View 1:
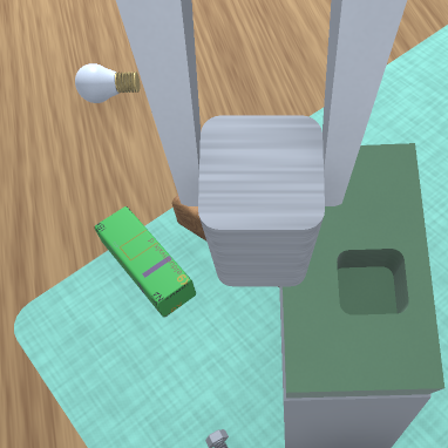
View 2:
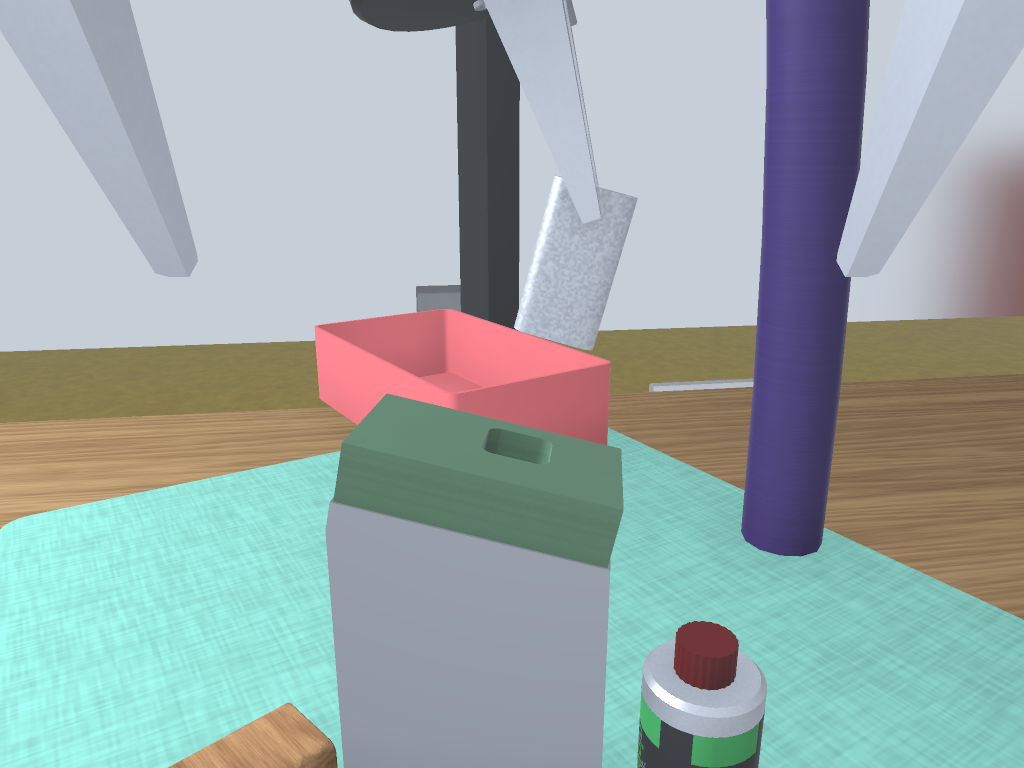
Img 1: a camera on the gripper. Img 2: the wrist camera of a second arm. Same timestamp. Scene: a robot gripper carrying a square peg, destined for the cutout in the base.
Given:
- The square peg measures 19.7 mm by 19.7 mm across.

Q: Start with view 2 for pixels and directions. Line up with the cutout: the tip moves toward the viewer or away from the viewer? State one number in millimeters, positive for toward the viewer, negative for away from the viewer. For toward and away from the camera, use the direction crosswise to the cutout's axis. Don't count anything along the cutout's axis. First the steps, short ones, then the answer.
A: View 2: tip at (555, 333), cutout at (518, 445)
View 1: tip at (261, 243), cutout at (372, 281)
Let g be the gap along the axis, d the offset away from view 2's camera, and s the offset to the right in view 2
s ≈ 3.2 mm
In view 2 it looks 29.3 mm out along the axis: 0.92 g + 0.38 d = 29.3
In view 1 it looks -25.5 mm across the axis (right is positive): 0.85 d + 0.53 s = -25.5
Solving: g = 45.1 mm, d = -32.0 mm
Answer: -32.0

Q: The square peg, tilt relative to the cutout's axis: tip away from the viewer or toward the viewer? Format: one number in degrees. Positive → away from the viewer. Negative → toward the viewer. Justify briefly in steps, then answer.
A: If it were straight, the square peg would be seen about 76° from end-on
It's seen about 79° from end-on
Its rear end leans 79 - 76 = 3° away from the viewer, so its tip points toward the viewer
Answer: -3

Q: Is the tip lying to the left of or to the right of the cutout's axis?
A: Right
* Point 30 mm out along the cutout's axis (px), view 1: (390, 245)
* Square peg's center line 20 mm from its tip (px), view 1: (261, 210)
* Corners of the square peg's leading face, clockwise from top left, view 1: (218, 202), (304, 202), (306, 286), (216, 286)
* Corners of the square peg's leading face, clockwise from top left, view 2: (522, 315), (594, 336), (592, 352), (512, 329)
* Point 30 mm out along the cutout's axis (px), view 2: (538, 353)
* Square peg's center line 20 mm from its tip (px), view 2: (577, 254)
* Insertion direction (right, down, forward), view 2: [-0.20, 0.93, 0.31]
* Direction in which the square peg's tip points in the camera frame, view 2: [-0.25, 0.93, 0.27]
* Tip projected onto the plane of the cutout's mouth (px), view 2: (518, 492)
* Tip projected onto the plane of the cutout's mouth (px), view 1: (267, 297)

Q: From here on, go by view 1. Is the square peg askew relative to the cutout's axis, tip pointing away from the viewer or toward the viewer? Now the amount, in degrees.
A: 2° away

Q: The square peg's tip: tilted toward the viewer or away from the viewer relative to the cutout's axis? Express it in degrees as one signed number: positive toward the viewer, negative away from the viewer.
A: -2
